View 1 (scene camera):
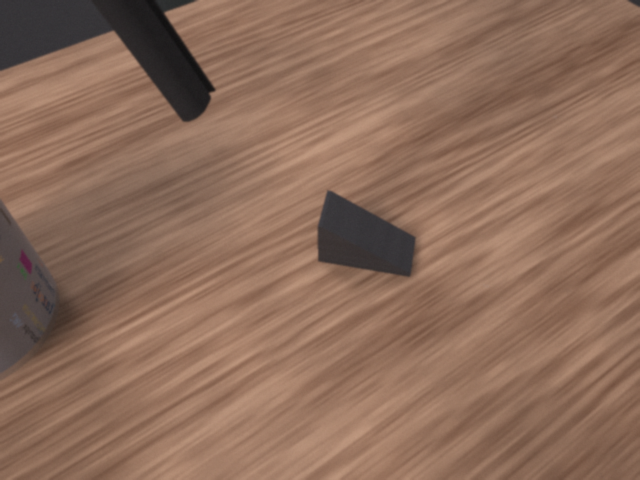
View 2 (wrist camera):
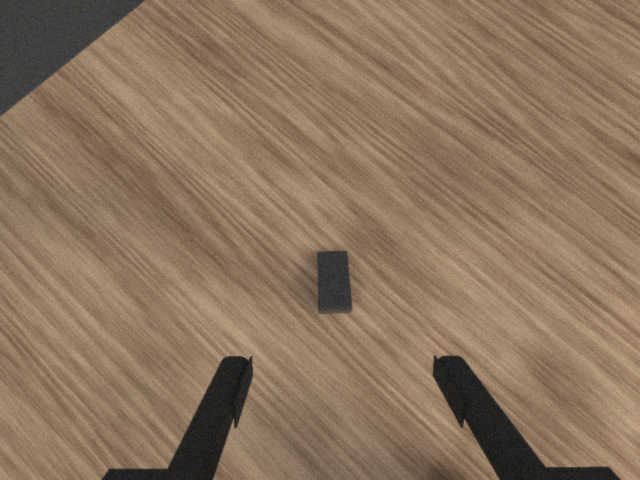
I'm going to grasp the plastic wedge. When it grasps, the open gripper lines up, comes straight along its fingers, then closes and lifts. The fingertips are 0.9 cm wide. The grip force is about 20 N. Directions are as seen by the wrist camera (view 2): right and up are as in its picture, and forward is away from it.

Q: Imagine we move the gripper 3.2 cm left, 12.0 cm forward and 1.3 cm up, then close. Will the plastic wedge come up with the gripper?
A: No.

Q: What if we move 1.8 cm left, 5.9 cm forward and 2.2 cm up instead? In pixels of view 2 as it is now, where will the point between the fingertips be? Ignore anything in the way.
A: (305, 293)

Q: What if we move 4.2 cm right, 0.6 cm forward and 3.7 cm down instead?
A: (438, 447)

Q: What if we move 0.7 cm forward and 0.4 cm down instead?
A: (341, 370)

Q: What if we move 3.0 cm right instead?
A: (415, 365)

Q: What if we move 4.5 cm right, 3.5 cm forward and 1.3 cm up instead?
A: (429, 318)

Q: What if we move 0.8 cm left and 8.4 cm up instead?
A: (324, 164)

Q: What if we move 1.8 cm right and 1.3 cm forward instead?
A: (381, 356)

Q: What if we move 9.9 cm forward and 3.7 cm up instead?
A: (334, 263)
